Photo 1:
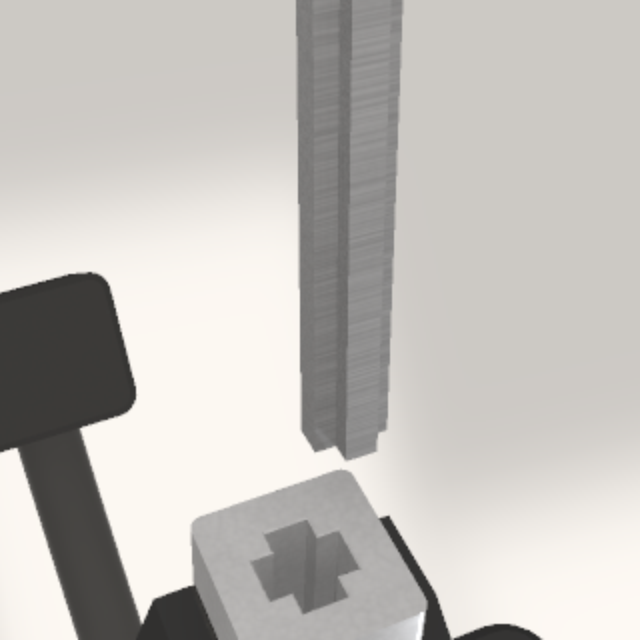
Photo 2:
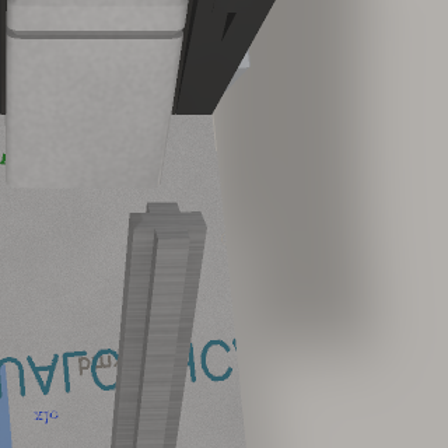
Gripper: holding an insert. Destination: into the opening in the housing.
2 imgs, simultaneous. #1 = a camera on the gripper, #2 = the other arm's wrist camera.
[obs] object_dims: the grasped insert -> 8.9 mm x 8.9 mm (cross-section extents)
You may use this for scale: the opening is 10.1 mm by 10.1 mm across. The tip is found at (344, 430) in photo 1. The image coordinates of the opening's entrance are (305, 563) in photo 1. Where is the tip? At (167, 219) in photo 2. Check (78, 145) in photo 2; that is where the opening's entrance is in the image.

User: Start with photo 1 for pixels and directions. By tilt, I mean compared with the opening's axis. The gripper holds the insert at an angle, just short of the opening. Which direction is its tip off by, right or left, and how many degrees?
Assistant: Right, 2 degrees
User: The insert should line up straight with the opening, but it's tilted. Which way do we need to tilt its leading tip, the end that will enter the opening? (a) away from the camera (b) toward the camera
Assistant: a
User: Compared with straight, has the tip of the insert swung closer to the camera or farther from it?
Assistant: closer
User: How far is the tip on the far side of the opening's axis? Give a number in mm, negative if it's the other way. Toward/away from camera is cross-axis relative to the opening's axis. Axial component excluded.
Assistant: 15.6
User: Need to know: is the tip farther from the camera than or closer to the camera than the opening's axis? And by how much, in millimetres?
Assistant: 15.6 mm farther
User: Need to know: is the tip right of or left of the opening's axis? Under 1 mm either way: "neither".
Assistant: Right
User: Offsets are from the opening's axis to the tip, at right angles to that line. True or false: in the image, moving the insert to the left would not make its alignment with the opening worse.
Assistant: True
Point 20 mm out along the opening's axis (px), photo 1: (310, 437)
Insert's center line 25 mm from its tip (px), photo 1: (346, 247)
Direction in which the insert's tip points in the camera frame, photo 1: [0.03, 0.86, 0.51]
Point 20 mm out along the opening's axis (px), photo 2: (70, 262)
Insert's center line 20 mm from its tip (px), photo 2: (153, 346)
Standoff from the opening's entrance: 2.9 mm
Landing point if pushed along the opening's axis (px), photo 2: (170, 200)
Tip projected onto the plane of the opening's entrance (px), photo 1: (342, 447)
